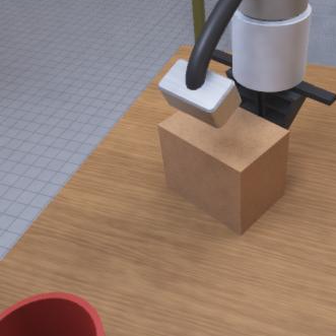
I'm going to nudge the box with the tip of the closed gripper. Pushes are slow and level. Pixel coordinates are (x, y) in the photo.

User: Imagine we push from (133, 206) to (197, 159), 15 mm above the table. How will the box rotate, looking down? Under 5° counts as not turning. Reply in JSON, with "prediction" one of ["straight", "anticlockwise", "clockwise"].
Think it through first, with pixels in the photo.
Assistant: In the photo, it goes mostly right.
The center of mass is at (223, 160). Projected to the push's height, it's at (224, 179).
The push's line passes above the center of mass.
Pushing right, above the center of mass, turns it clockwise.
Answer: {"prediction": "clockwise"}
